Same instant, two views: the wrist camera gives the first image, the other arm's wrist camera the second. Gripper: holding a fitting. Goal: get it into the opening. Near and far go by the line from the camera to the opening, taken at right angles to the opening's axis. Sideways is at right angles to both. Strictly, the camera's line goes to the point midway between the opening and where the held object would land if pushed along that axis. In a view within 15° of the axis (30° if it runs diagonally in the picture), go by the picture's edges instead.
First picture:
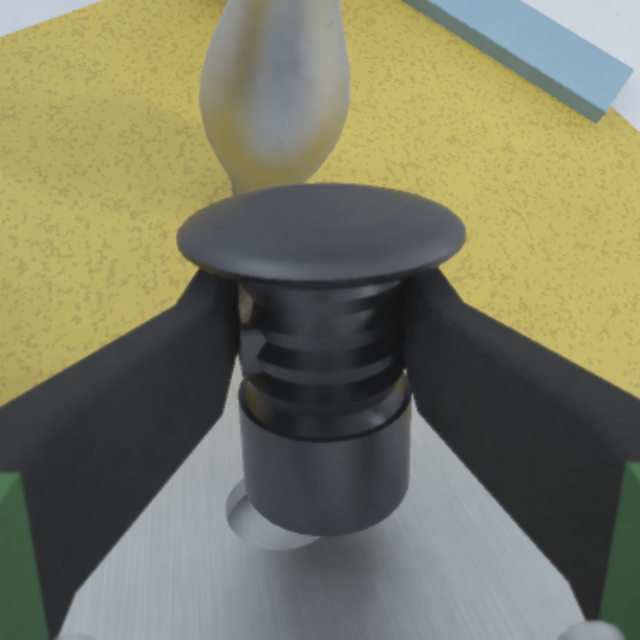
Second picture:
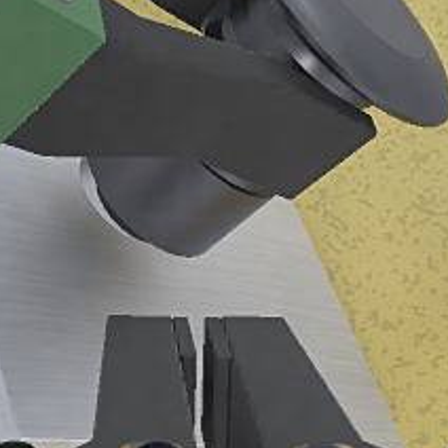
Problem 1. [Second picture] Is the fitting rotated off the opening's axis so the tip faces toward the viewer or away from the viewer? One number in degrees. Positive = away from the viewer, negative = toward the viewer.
-1
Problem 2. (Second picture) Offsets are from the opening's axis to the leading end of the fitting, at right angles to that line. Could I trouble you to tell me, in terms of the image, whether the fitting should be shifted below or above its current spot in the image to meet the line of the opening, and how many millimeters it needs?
Above, 2.8 mm
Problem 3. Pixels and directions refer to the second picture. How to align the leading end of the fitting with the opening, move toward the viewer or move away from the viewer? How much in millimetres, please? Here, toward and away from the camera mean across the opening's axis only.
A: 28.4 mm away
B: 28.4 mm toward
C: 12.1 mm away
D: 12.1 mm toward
C
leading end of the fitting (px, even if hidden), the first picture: x=327, y=495
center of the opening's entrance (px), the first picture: x=282, y=503
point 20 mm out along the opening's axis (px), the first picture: x=280, y=436
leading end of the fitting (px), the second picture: x=133, y=204
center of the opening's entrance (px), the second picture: x=125, y=194
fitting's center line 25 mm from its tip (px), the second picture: x=205, y=138
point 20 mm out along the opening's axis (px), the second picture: x=179, y=145
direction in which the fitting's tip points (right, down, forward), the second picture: [-0.62, 0.57, 0.54]
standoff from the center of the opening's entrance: 7.3 mm
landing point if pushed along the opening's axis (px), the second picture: x=113, y=221
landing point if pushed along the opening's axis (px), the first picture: x=327, y=520
